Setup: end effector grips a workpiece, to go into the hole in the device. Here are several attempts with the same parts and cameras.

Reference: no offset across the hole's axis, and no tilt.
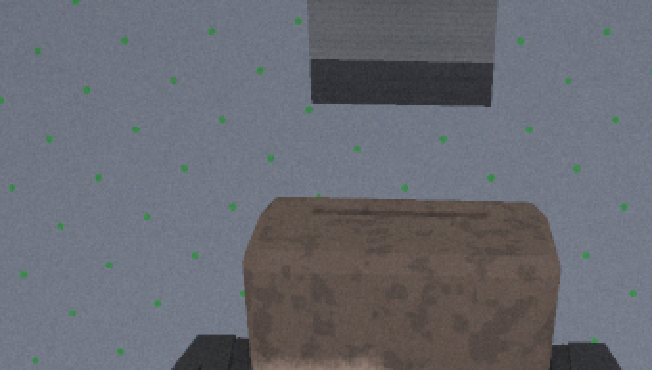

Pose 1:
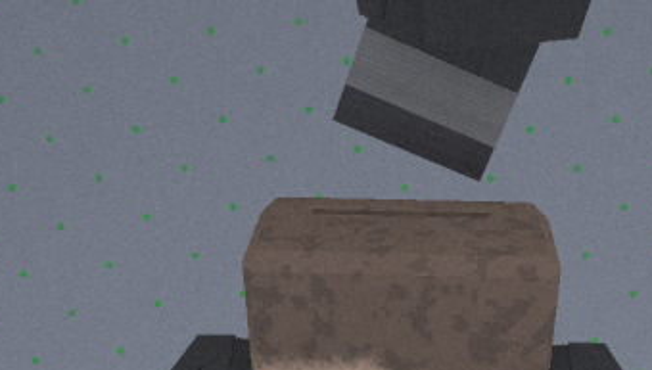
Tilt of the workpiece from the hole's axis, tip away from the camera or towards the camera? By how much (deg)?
3.2° towards

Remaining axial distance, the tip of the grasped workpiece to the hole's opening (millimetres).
3.2 mm

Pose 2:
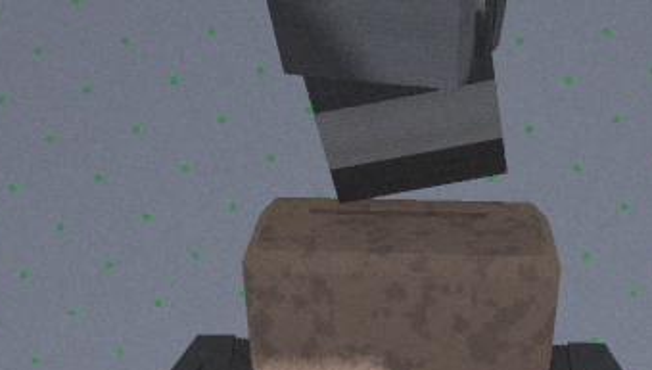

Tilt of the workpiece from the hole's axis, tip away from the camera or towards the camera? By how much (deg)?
13.8° away

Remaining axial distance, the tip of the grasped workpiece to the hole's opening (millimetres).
2.7 mm
